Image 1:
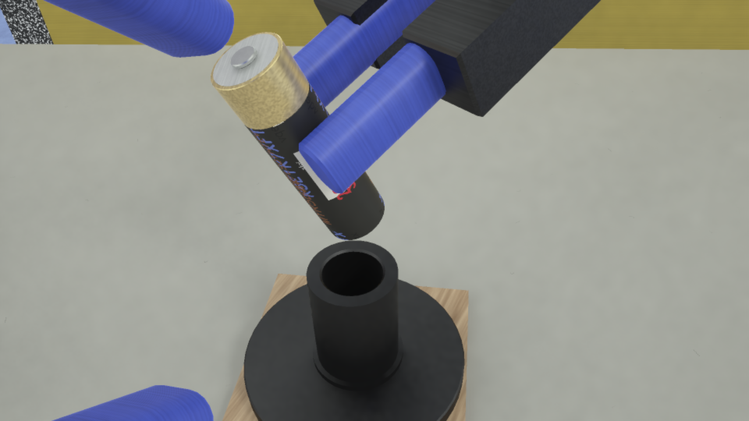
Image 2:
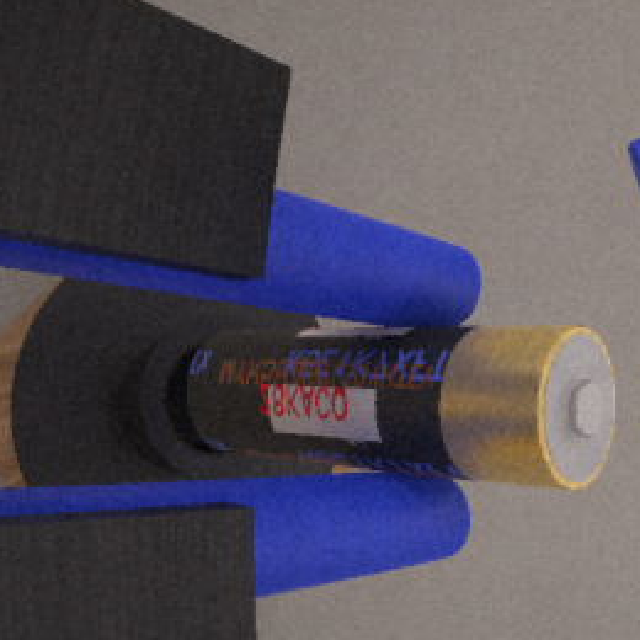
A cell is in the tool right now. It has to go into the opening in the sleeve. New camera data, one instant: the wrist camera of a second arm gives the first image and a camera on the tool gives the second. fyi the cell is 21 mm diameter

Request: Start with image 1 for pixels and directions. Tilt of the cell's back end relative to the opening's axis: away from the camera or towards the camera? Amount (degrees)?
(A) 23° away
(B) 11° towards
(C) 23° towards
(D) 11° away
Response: B

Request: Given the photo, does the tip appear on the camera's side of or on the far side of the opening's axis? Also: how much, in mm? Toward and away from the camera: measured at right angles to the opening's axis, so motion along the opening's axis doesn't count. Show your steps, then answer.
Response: Image 1: tip at (356, 214), opening at (352, 271)
Image 2: tip at (232, 391), opening at (218, 397)
Let g be the gap along the axis, d the offset away from image 1's camera, and s the offset to the right in image 1
s ≈ 2.8 mm
In image 1 it looks 19.1 mm out along the axis: 0.7 g + 0.71 d - 0.01 s = 19.1
In image 2 it looks 2.7 mm out along the axis: 0.23 g - 0.69 d - 0.68 s = 2.7
Solving: g = 25.5 mm, d = 1.8 mm
So: Far side, 1.8 mm

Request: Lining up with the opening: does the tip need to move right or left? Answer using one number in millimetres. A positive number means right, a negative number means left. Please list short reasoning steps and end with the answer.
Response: Tip at (356, 214), opening at (352, 271)
Gap along the axis ≈ 25.4 mm
Pushed straight in, it lands at (359, 267)
Its miss has a component of 7.7 px right
Scale that way ≈ 2.71 px/mm
Offset = 7.7 / 2.71 = 2.8 mm
So: -2.8

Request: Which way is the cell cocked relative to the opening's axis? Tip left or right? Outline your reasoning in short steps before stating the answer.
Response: Tip at (356, 214)
50 mm back along its center line: (284, 113)
If it were straight, that would be at (348, 81)
The difference has a component of 65.5 px left
At about 3.56 px/mm, that's 65.5 / 3.56 = 18.4 mm
Its back end leans asin(18.4 / 50) = 22° that way, so its tip points right
So: Right
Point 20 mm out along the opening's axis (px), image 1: (349, 230)
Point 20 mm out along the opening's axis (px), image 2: (242, 393)
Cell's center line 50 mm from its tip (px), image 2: (455, 402)
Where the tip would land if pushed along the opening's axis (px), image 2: (203, 397)
